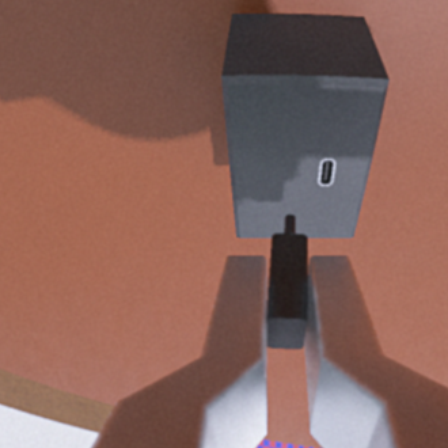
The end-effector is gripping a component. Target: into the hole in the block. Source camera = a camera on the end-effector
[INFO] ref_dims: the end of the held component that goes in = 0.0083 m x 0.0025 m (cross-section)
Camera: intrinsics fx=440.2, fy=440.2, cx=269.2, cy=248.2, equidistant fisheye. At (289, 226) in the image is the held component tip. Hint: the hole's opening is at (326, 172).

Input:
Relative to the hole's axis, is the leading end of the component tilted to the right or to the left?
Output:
right

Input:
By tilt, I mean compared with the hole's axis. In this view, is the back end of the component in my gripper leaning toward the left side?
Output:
Yes

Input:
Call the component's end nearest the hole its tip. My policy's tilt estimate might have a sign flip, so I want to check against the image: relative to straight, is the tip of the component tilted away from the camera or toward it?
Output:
The tip is tilted away from the camera.

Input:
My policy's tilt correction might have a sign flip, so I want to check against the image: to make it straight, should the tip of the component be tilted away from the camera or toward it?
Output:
The tip should be tilted toward the camera.

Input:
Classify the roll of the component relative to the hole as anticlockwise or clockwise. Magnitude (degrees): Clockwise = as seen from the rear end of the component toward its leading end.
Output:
0.0°

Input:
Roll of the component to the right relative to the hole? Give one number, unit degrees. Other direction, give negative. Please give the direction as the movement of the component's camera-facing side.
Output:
0.0
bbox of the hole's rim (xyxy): [319, 159, 333, 184]
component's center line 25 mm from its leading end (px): (286, 326)
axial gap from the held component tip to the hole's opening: 16.9 mm
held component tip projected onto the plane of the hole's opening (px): (287, 172)
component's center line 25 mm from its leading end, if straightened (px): (293, 330)
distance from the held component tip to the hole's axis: 9.6 mm
